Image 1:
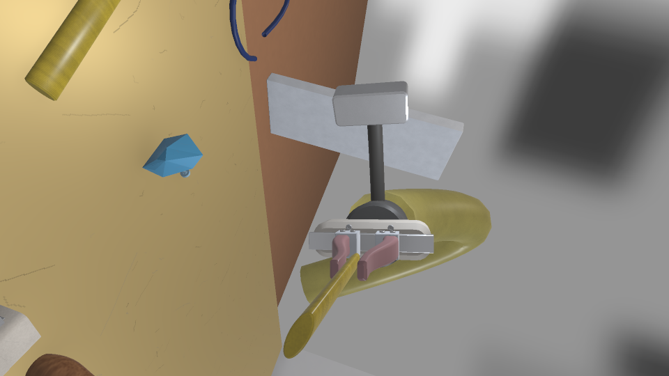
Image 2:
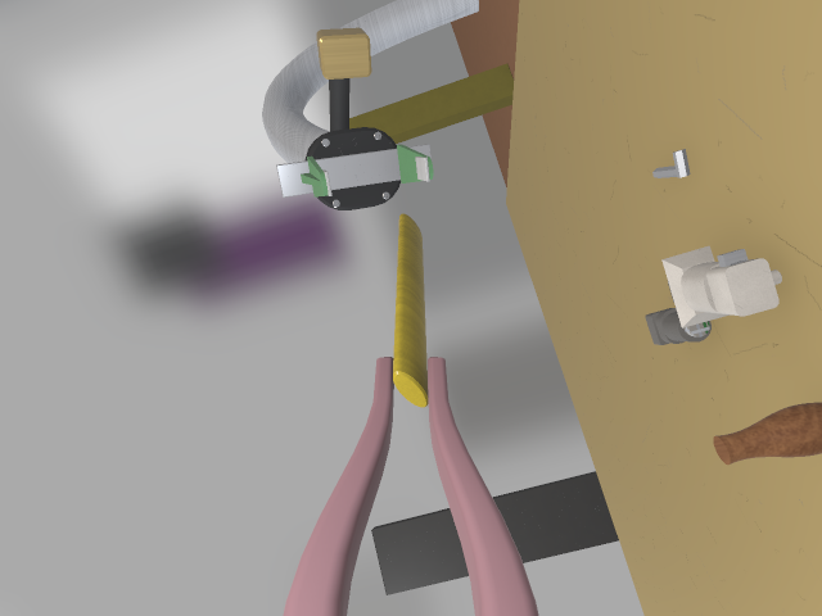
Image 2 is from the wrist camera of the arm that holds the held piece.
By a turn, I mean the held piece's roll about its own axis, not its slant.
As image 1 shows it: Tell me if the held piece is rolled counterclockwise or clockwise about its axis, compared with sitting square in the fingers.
clockwise
